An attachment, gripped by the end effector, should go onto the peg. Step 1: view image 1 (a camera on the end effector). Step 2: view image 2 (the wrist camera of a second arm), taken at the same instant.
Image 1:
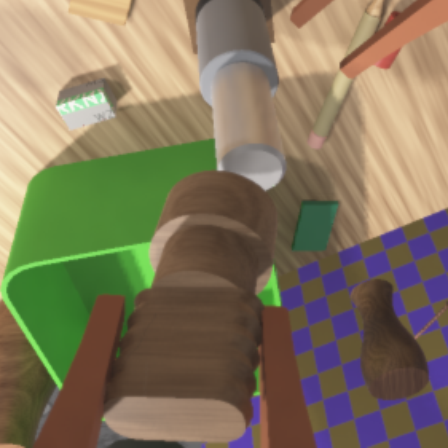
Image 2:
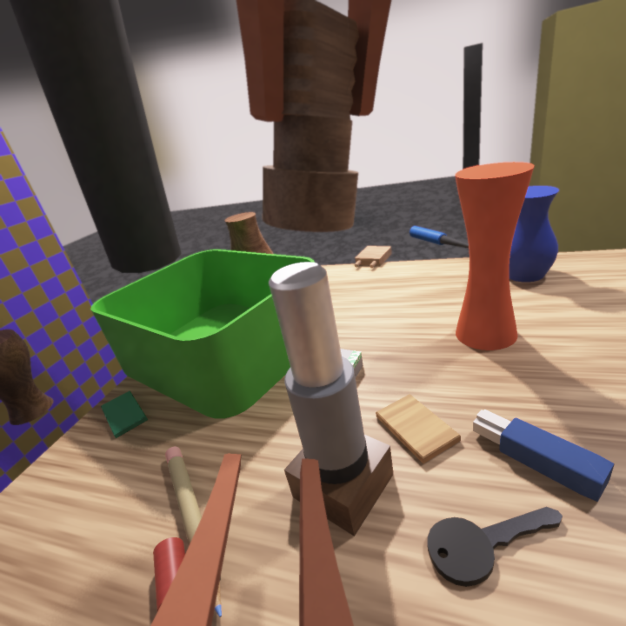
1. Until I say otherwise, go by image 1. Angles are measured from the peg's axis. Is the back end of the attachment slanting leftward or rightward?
It slants leftward.
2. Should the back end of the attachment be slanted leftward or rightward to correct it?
It should be slanted rightward.
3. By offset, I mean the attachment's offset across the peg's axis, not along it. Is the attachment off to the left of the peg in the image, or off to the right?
It's off to the left.
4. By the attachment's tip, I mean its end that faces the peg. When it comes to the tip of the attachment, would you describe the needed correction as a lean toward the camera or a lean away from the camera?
Toward
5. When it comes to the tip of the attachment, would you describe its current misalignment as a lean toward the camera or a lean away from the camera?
Away
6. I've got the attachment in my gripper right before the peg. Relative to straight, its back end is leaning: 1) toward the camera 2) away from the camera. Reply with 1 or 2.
1
